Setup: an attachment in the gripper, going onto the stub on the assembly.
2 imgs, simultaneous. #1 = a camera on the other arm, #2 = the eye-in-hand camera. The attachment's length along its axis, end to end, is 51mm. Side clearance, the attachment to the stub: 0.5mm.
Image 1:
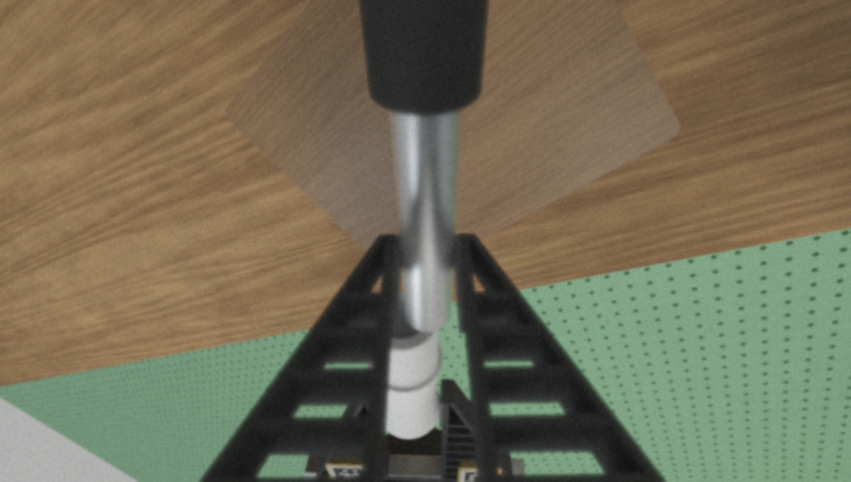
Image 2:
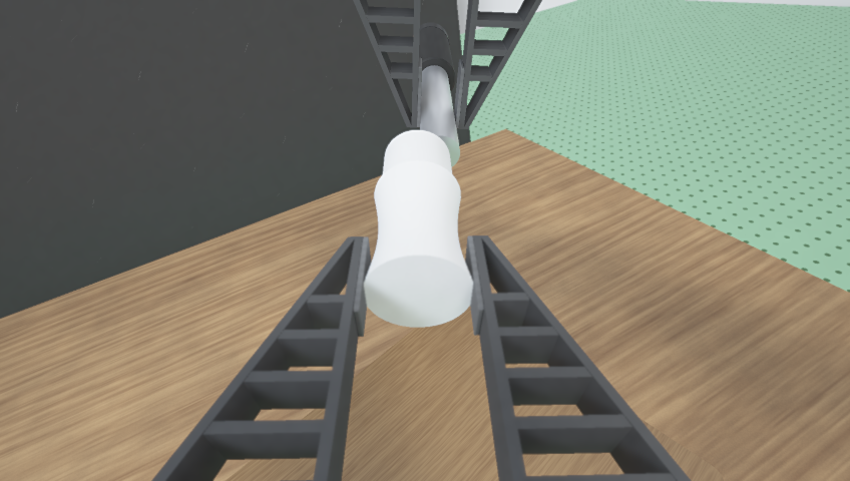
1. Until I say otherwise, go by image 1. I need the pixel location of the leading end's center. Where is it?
(402, 318)
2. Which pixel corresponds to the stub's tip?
(428, 312)
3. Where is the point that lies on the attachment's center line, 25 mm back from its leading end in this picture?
(406, 367)
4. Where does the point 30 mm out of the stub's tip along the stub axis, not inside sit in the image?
(428, 371)
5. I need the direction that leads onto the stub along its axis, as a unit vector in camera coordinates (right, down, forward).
[-0.01, -0.73, -0.68]
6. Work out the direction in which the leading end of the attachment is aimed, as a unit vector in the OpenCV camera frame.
[-0.01, -0.73, -0.68]
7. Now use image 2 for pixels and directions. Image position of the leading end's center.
(417, 159)
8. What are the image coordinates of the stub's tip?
(440, 153)
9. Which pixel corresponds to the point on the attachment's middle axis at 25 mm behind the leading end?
(417, 213)
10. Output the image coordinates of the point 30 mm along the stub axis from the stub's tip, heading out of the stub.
(446, 218)
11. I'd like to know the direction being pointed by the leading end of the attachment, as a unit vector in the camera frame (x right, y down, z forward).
[-0.02, -0.68, 0.73]
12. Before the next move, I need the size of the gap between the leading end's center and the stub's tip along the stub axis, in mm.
2.9
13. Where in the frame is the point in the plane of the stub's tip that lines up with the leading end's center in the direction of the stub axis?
(417, 154)
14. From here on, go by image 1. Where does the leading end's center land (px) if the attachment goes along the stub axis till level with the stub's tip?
(401, 311)
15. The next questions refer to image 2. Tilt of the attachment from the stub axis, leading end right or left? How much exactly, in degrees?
0.0 deg
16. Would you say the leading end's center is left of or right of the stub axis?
left
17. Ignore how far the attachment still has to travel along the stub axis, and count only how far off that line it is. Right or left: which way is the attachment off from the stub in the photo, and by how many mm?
Left, 6.8 mm
